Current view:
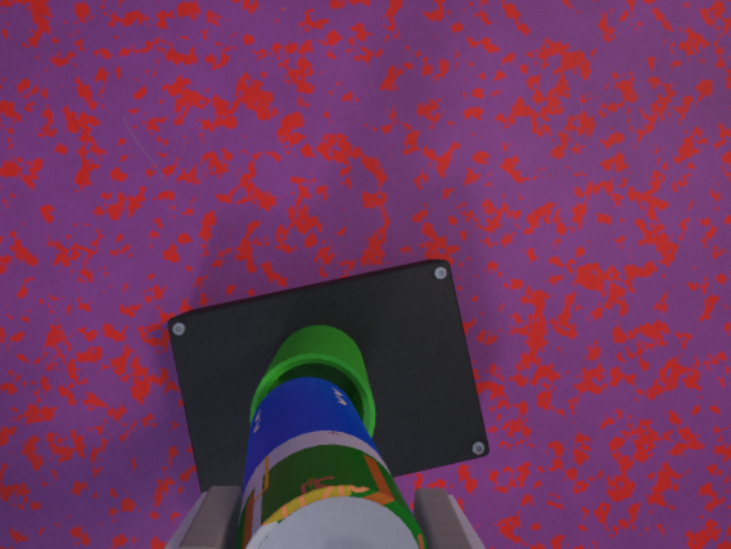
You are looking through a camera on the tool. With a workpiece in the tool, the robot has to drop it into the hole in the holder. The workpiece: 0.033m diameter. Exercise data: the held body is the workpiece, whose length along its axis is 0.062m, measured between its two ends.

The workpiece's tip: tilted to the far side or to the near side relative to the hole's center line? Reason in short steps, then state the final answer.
If it were straight, the workpiece would be seen about 24° from end-on
It's seen about 23° from end-on
Its tail end leans 24 - 23 = 1° to the near side, so its tip points to the far side
Answer: Far side
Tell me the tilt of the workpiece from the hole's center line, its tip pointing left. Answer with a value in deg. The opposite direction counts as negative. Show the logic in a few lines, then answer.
Tip at (305, 431)
30 mm back along its center line: (315, 485)
If it were straight, that would be at (295, 488)
The difference has a component of 19.1 px right
At about 4.3 px/mm, that's 19.1 / 4.3 = 4.4 mm
Its tail end leans asin(4.4 / 30) = 8° that way, so its tip points left
Answer: +8
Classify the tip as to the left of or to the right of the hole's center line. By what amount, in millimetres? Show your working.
Tip at (305, 431), hole at (313, 416)
Gap along the axis ≈ 8.1 mm
Pushed straight in, it lands at (306, 420)
Its miss has a component of 5.4 px left
Scale that way ≈ 3.08 px/mm
Offset = 5.4 / 3.08 = 1.8 mm
Answer: 1.8 mm left
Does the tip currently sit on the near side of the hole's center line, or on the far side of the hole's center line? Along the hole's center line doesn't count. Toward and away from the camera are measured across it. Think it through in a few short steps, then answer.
Tip at (305, 431), hole at (313, 416)
Gap along the axis ≈ 8.1 mm
Pushed straight in, it lands at (306, 420)
Its miss has a component of 4.6 px to the far side
Scale that way ≈ 3.11 px/mm
Offset = 4.6 / 3.11 = 1.5 mm
Answer: Far side
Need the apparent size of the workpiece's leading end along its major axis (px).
113
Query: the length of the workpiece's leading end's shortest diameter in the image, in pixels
104
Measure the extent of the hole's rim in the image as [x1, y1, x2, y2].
[261, 364, 364, 468]
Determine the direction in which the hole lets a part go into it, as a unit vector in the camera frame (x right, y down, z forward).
[-0.03, 0.03, 1.00]
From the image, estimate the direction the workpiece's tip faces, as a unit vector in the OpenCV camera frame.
[-0.18, 0.04, 0.98]
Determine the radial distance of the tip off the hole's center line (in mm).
2.3
